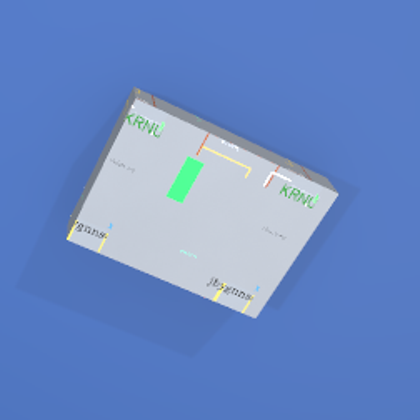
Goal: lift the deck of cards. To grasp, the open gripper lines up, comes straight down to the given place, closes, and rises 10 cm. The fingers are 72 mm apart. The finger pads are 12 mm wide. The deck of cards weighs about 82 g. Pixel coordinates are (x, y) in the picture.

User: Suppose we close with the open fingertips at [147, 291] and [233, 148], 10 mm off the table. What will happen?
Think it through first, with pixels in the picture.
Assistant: Way in: a finger hits the deck of cards at [227, 144].
Answer: A finger hits the deck of cards on the way in.
